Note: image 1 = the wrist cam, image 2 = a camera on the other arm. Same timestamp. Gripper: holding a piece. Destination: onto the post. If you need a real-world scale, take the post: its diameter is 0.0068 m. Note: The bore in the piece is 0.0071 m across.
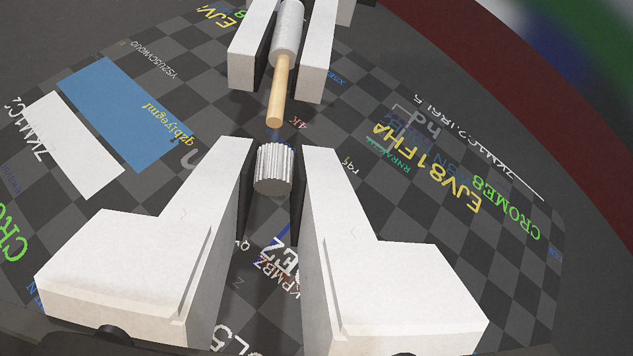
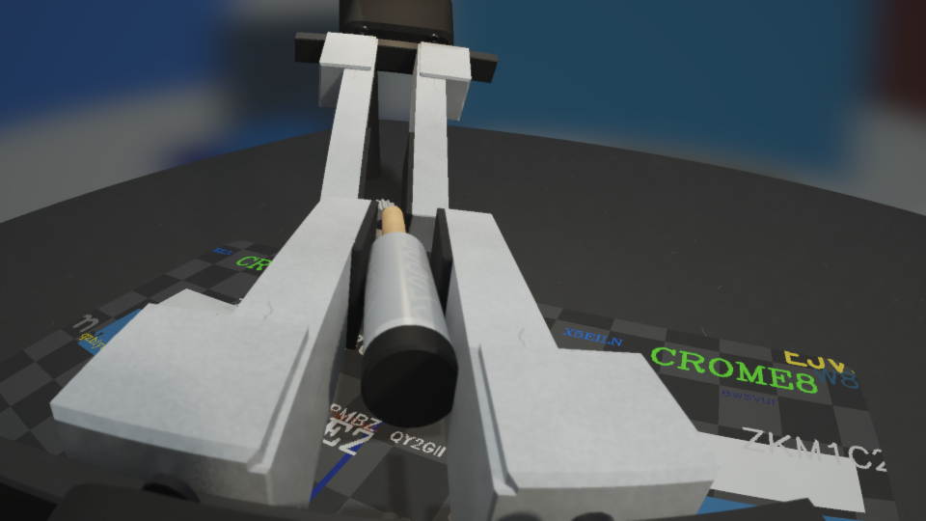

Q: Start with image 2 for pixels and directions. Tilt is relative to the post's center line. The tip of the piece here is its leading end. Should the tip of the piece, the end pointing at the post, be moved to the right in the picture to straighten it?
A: No

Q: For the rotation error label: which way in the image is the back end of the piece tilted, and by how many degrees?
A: Left, 2°

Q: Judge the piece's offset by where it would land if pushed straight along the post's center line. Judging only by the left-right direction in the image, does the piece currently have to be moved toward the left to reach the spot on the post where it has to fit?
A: No

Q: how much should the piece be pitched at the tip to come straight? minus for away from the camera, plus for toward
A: -2°

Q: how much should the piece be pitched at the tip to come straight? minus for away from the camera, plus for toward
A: -2°

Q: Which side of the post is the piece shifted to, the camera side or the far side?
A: The far side, 6.9 mm.
